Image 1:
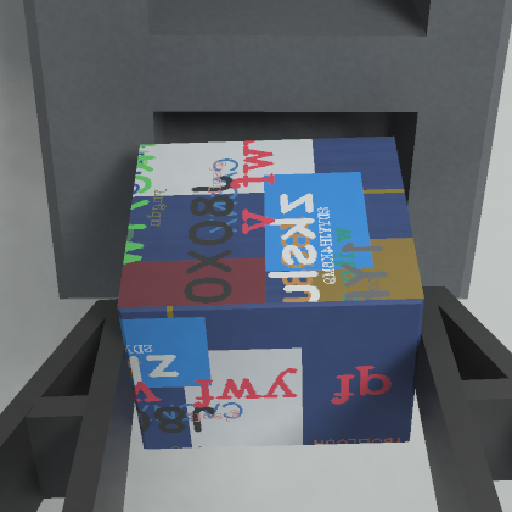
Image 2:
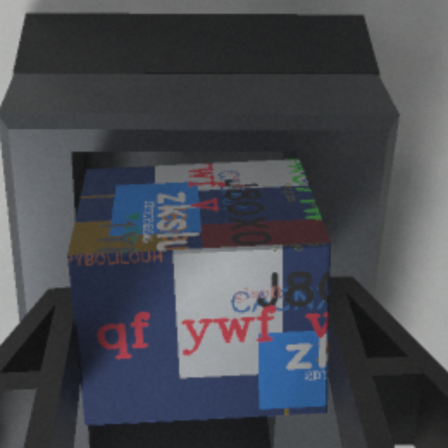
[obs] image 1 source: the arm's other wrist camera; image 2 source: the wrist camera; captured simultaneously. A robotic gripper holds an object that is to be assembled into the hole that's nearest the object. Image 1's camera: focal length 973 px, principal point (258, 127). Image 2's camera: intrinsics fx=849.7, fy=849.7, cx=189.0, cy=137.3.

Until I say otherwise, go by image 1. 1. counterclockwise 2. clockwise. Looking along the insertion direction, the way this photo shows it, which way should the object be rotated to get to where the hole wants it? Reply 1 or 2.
2
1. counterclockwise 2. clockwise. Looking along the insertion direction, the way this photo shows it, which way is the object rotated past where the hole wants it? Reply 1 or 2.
1
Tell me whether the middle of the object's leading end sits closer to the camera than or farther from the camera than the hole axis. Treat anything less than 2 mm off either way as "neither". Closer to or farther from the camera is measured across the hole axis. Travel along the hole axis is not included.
neither
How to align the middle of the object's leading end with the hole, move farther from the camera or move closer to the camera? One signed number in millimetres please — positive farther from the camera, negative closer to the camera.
0.1
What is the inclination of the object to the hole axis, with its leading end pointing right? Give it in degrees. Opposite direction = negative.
1
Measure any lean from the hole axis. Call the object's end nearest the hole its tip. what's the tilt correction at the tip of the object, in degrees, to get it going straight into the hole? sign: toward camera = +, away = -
-7°
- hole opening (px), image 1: (283, 199)
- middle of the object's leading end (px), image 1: (269, 211)
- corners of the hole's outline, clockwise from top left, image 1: (153, 111), (418, 112), (399, 277), (161, 278)
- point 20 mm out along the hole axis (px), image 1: (289, 301)
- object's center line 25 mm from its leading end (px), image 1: (273, 370)
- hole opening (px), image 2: (183, 227)
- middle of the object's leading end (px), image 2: (196, 237)
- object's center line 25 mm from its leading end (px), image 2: (202, 332)
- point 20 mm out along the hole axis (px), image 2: (185, 312)
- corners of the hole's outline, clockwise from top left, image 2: (71, 151), (297, 151), (285, 296), (80, 296)
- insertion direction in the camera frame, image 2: [-0.02, -0.47, 0.88]
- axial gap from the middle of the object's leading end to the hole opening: 2.8 mm
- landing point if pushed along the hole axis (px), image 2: (195, 227)
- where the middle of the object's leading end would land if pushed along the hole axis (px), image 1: (269, 199)
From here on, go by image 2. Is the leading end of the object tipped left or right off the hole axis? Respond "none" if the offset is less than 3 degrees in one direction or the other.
none
